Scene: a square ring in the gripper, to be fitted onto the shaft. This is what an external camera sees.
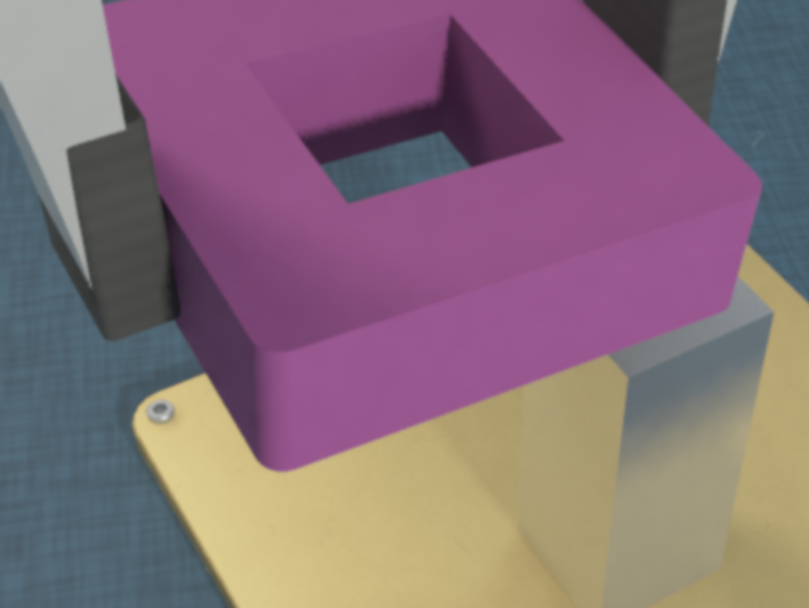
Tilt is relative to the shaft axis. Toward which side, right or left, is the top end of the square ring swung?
right

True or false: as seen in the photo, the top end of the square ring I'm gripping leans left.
False

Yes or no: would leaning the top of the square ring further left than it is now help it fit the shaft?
yes

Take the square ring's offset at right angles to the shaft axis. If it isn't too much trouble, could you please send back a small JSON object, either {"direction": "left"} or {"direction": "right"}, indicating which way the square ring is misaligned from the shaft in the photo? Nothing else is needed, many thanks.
{"direction": "left"}

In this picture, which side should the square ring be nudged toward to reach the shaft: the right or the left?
It should be nudged toward the right.

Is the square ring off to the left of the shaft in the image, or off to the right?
It's off to the left.

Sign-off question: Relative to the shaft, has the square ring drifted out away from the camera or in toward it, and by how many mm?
In toward the camera, 16.0 mm
